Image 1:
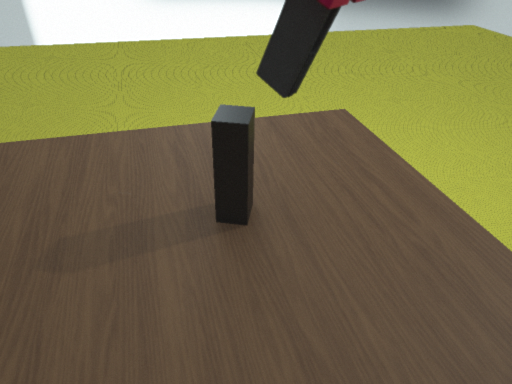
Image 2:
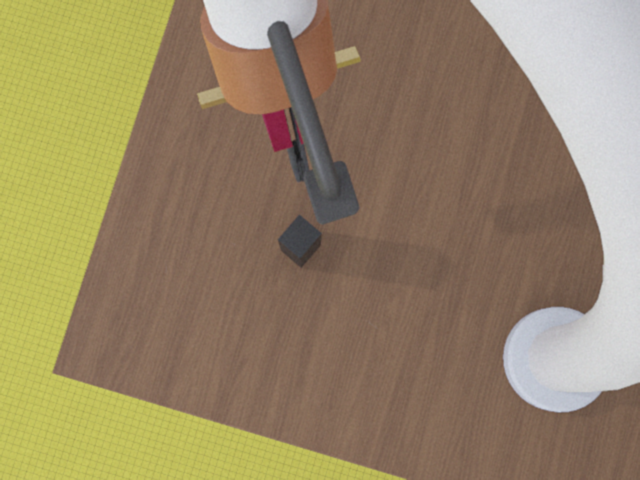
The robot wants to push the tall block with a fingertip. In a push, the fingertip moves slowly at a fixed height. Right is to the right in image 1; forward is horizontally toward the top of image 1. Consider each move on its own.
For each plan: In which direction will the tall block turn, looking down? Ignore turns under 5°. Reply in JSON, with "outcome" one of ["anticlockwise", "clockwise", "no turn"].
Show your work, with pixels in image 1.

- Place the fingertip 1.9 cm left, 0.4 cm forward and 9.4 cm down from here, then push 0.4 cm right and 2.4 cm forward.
Center of mass: (234, 167)
Path: (240, 219) to (246, 198)
Looking along the push, its line passes 1.0 cm right of the center of mass.
Pushing on the right turns it counterclockwise.
Answer: {"outcome": "anticlockwise"}

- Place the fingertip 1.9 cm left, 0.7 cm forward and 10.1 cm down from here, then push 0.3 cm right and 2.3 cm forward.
Center of mass: (234, 167)
Path: (239, 225) to (245, 205)
Looking along the push, its line passes 0.9 cm right of the center of mass.
Pushing on the right turns it counterclockwise.
Answer: {"outcome": "anticlockwise"}

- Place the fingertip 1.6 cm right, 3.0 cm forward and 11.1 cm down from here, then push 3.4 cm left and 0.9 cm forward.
Center of mass: (234, 167)
Path: (287, 215) to (242, 207)
The line of the push goes through the center of mass.
That leaves almost no lever to turn it.
Answer: {"outcome": "no turn"}

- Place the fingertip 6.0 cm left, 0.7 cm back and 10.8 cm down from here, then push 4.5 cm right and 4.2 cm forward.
Center of mass: (234, 167)
Path: (177, 245) to (246, 208)
Looking along the push, its line passes 1.0 cm right of the center of mass.
Pushing on the right turns it counterclockwise.
Answer: {"outcome": "anticlockwise"}
